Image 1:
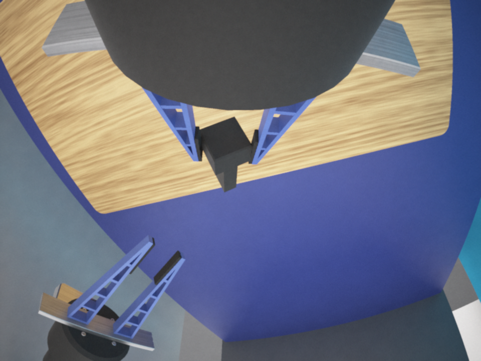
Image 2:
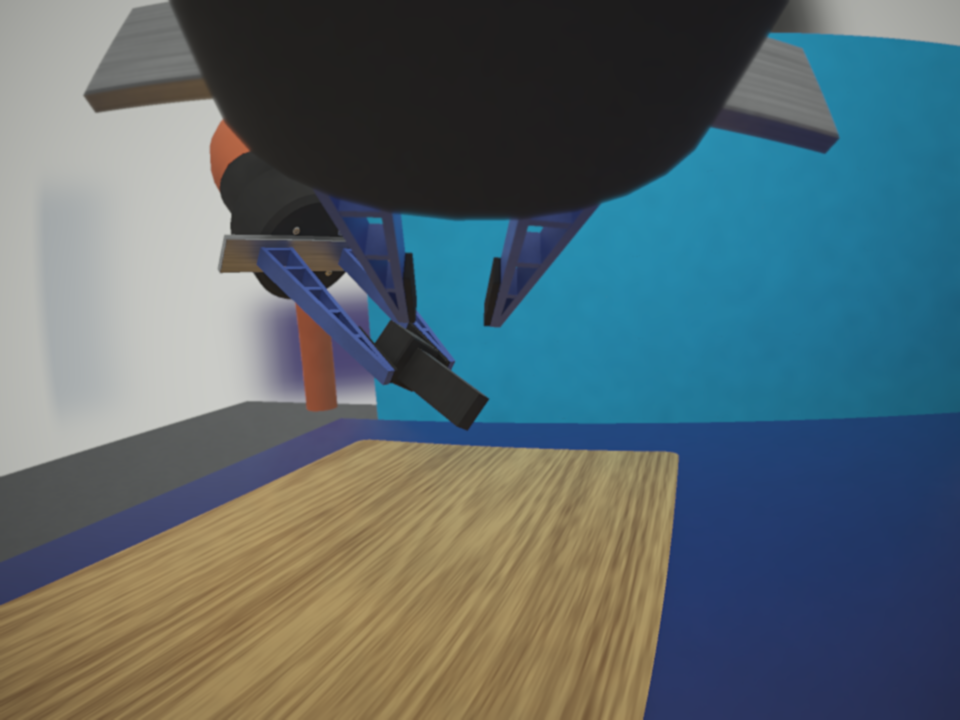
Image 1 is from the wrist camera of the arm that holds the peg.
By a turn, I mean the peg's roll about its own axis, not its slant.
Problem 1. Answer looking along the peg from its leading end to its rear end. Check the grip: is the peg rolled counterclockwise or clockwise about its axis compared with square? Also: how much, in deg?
clockwise, 27°

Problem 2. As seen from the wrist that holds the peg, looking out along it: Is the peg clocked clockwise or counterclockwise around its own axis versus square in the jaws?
counterclockwise

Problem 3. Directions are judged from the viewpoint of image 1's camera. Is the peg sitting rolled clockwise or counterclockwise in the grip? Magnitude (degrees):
counterclockwise, 27°
